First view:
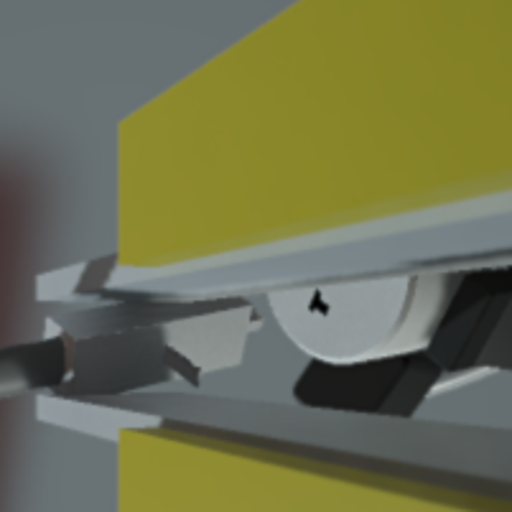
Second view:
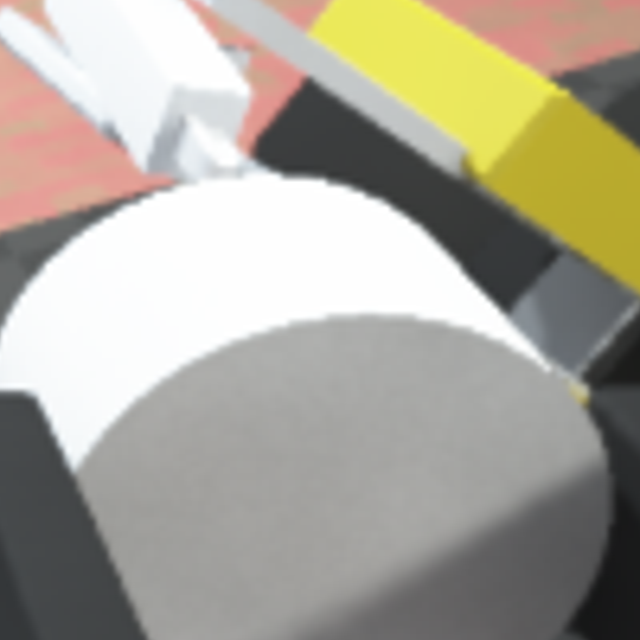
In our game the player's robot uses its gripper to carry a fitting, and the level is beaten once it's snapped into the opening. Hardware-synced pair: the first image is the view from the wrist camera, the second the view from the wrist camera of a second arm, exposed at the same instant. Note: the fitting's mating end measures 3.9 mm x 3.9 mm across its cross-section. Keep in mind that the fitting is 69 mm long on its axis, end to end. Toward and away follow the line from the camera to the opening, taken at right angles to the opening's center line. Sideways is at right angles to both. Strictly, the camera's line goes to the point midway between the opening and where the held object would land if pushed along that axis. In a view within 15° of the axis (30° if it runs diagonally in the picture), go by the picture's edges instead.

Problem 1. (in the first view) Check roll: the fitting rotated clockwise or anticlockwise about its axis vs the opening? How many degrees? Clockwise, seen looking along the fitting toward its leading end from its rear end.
Hard to tell from this view: probably between 2 deg anticlockwise and 35 deg anticlockwise. A closer look or another angle would help.

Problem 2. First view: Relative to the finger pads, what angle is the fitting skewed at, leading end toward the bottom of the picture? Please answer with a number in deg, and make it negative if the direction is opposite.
-10

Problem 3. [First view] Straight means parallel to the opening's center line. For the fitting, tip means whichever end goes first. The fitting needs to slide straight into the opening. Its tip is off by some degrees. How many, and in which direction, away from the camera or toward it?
2 degrees, toward the camera.

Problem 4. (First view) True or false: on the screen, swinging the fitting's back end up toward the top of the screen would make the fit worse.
False

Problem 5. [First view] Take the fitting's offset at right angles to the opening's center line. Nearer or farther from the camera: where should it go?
farther
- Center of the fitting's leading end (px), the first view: (257, 318)
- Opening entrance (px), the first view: (319, 305)
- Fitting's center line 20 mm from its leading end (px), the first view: (155, 340)
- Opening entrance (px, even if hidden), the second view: (260, 289)
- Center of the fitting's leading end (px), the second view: (221, 170)
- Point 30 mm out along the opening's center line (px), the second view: (115, 86)
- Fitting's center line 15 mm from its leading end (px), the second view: (159, 79)
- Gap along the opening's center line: 25.9 mm
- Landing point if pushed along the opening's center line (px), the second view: (366, 360)
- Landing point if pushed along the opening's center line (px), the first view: (367, 302)

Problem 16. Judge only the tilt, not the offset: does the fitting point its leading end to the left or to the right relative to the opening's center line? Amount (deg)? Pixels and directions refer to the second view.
2 deg left

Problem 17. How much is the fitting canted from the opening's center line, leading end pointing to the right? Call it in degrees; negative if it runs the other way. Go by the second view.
-2
